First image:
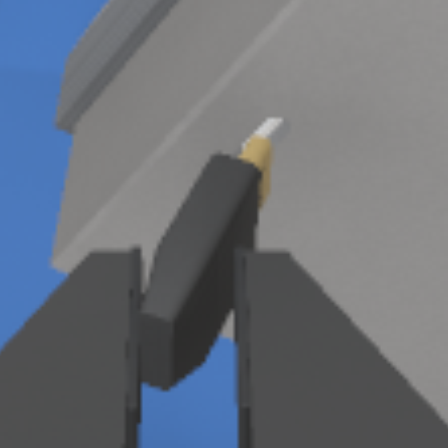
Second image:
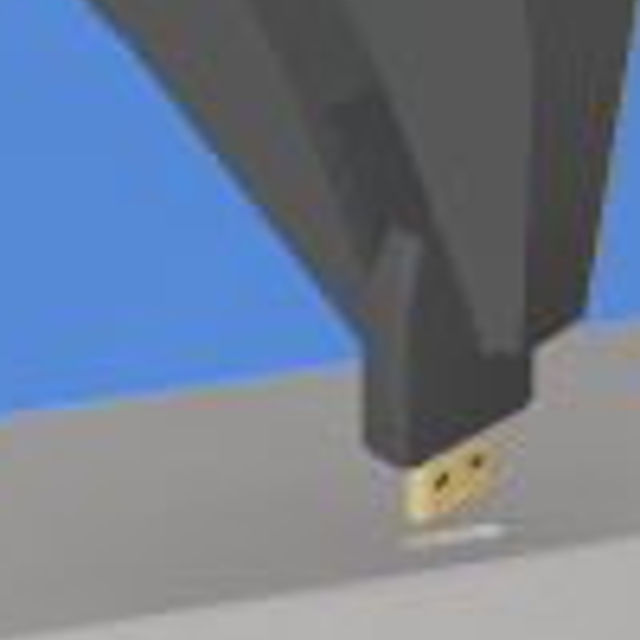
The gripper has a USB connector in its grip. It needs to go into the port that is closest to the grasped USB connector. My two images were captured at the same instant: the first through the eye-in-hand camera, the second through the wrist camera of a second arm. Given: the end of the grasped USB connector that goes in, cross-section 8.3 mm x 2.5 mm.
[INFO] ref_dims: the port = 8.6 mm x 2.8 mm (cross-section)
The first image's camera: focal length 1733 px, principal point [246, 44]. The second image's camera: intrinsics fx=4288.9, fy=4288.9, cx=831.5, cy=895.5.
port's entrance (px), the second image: [451, 536]
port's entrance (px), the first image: [262, 142]
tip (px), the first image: [260, 165]

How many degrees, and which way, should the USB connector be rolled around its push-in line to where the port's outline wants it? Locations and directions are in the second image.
30° clockwise.

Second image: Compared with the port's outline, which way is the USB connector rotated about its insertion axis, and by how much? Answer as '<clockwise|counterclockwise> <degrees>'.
counterclockwise 30
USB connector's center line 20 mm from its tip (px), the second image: [448, 282]

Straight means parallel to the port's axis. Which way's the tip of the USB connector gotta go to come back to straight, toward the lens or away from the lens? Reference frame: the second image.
Toward

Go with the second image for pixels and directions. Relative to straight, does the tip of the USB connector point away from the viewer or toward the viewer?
away

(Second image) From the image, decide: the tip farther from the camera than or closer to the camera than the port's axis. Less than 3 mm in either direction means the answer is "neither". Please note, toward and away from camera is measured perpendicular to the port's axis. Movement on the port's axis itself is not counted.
neither
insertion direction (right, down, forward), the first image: [0.07, -0.73, 0.68]
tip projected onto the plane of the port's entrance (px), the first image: [262, 142]
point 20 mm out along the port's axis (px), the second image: [425, 288]
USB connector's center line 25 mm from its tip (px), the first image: [161, 341]
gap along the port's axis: 3.0 mm
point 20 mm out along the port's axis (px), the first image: [248, 307]
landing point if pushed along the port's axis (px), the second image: [452, 536]

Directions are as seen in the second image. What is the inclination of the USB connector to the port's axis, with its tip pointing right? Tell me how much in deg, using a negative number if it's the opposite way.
-5

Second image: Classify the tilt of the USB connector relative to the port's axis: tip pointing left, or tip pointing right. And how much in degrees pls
left, 5°
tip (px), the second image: [448, 499]

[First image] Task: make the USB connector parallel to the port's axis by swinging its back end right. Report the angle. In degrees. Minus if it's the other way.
17

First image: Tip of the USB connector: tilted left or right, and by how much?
Right by 17°
